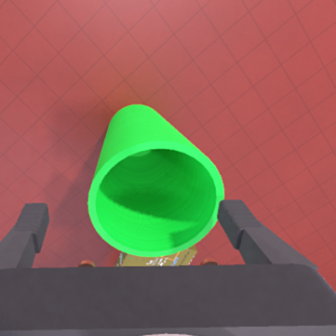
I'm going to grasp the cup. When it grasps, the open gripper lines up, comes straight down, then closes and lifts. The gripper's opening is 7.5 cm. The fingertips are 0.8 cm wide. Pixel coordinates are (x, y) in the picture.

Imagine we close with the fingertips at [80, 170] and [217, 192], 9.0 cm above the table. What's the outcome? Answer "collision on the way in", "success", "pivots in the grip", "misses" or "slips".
success
